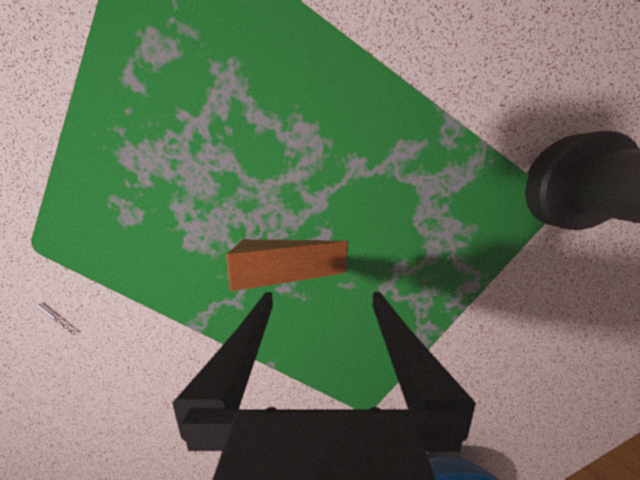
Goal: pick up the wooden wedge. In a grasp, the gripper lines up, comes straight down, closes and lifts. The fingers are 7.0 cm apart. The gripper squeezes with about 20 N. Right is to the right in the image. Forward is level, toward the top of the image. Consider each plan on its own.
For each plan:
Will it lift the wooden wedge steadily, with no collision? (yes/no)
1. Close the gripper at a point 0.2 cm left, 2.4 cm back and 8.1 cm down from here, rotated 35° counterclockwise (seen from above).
no
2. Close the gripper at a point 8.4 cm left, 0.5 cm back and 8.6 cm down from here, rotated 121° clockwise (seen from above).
no
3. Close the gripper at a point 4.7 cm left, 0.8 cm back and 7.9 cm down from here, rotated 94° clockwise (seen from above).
yes
